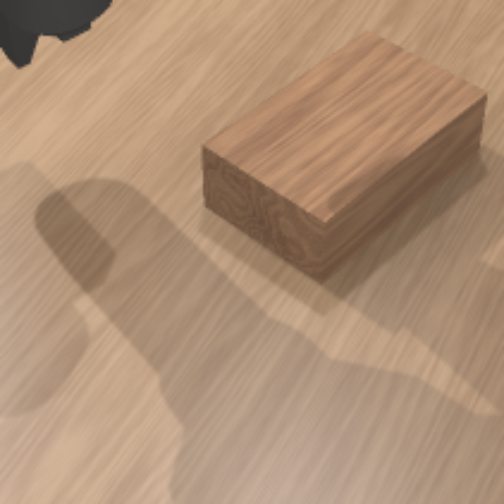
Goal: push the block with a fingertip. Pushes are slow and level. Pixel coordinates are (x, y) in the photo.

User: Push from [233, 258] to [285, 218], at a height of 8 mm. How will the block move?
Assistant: It slides along with almost no turn.
